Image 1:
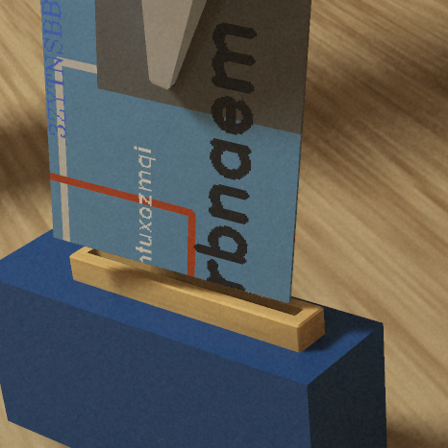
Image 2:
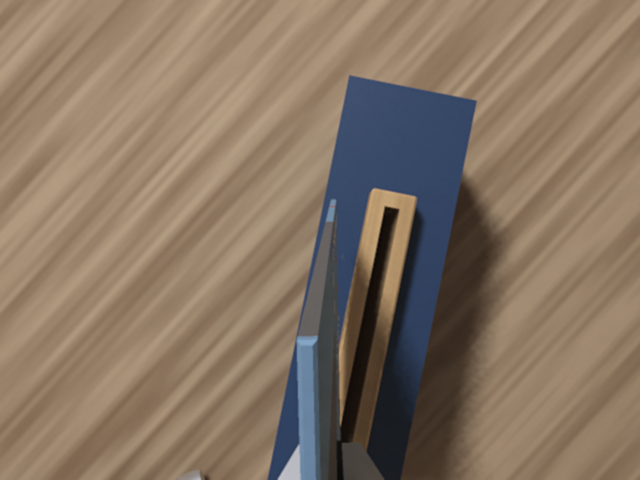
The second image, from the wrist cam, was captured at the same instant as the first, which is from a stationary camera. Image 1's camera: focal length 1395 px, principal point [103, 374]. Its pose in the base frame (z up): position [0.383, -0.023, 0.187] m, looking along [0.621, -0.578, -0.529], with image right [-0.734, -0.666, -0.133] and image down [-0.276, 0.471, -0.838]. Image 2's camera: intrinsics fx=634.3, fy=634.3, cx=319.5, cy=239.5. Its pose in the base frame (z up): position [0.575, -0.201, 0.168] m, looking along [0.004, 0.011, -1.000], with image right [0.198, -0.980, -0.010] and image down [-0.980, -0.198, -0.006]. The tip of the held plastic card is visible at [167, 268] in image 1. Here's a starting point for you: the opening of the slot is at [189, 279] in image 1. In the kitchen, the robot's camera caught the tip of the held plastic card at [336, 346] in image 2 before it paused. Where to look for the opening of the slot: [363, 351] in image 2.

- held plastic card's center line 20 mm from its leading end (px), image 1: [168, 183]
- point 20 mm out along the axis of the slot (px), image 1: [179, 192]
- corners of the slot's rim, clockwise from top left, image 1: [86, 252], [95, 247], [303, 309], [295, 315]
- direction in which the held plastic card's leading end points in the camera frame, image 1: [0.03, 0.79, 0.61]
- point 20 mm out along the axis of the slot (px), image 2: [370, 372]
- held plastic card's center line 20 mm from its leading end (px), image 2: [335, 386]
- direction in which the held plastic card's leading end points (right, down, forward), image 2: [0.03, -0.13, 0.99]
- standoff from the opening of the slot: 5.0 mm
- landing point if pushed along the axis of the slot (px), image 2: [335, 342]
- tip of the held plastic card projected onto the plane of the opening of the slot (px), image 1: [170, 290]

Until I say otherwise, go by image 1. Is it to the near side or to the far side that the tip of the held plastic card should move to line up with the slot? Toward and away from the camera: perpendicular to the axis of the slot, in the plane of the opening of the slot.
far side

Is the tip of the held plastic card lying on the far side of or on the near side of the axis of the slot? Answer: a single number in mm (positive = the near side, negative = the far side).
3.6

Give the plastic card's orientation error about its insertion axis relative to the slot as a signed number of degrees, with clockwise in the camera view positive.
-12.5°

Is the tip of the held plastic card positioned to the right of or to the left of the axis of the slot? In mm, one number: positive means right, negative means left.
-4.1

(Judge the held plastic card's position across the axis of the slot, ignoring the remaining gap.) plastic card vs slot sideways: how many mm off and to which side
4.1 mm, left

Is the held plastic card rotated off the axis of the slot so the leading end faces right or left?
left

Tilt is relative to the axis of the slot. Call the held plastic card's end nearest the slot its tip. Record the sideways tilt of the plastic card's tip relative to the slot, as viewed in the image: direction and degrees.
Left, 6.1°

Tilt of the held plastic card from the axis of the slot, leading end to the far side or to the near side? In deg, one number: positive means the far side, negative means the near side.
5.4
